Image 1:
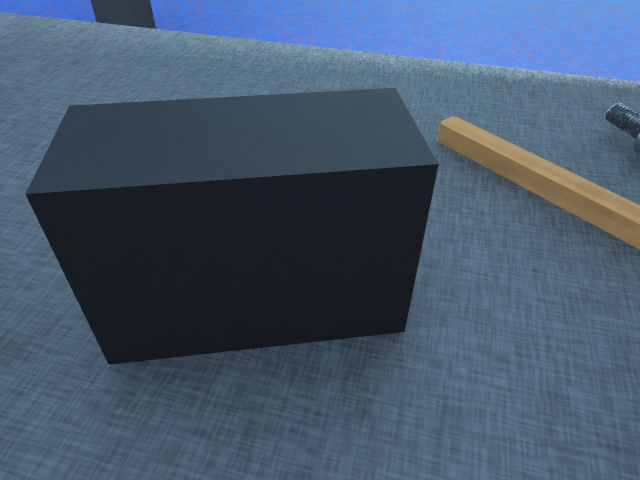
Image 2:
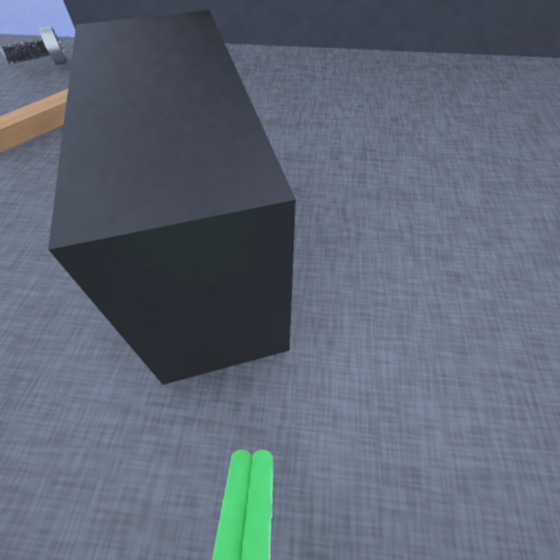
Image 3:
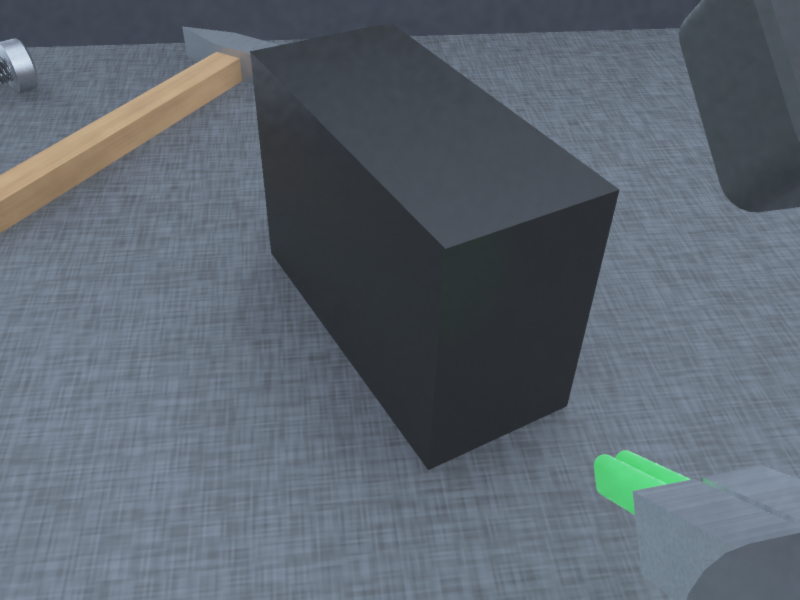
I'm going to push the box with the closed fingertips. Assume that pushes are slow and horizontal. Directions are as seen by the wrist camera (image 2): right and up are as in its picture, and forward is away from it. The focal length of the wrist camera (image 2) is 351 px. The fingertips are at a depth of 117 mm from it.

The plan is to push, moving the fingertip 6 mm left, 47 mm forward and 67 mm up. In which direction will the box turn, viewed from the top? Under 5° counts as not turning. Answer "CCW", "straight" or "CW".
CCW

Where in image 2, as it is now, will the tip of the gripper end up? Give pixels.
(247, 266)

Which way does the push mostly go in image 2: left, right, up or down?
up

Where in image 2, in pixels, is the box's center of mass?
(186, 193)
